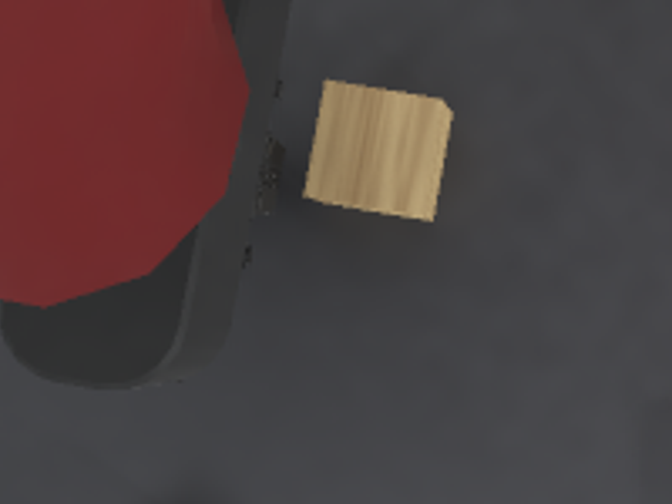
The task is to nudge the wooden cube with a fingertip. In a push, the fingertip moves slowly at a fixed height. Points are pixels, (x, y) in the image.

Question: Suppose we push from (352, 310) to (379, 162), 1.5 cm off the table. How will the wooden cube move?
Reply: It slides along with almost no turn.
